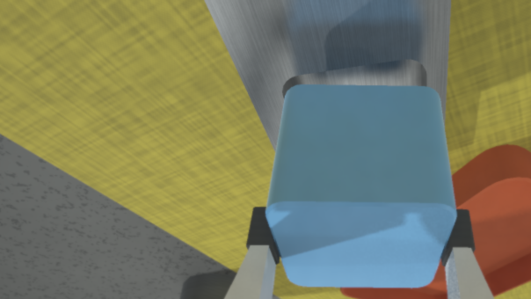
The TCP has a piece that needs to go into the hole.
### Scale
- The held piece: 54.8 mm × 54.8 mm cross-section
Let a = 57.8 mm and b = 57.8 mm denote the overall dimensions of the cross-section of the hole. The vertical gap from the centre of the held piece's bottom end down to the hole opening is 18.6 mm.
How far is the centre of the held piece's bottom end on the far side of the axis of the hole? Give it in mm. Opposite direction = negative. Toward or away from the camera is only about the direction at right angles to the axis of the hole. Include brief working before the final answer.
Leading end at (362, 142), hole at (361, 125)
Gap along the axis ≈ 18.6 mm
Pushed straight in, it lands at (360, 110)
Its miss has a component of 14.8 px nearer to the camera
Scale that way ≈ 1.82 px/mm
Offset = 14.8 / 1.82 = 8.1 mm
Answer: -8.1

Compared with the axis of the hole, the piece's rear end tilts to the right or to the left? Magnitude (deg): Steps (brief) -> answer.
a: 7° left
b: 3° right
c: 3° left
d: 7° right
Leading end at (362, 142)
50 mm back along its center line: (360, 252)
If it were straight, that would be at (368, 251)
The difference has a component of 7.4 px to the left
At about 3.02 px/mm, that's 7.4 / 3.02 = 2.5 mm
Its rear end leans asin(2.5 / 50) = 3° that way, so its leading end points to the right
Answer: c

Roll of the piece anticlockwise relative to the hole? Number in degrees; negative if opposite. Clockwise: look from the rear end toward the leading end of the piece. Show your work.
Across its leading end, its midline runs from (295, 141) to (428, 143)
Matched to the hole, that would run from (297, 148) to (429, 136)
So it's rolled about 9° clockwise
Answer: -9
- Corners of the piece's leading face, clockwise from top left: (284, 84), (440, 86), (419, 185), (303, 184)
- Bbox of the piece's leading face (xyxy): [284, 84, 440, 185]
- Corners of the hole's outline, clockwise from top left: (276, 78), (427, 55), (426, 161), (313, 176)
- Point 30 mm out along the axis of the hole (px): (363, 177)
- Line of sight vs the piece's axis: 45°
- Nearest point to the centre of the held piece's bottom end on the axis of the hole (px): (362, 156)
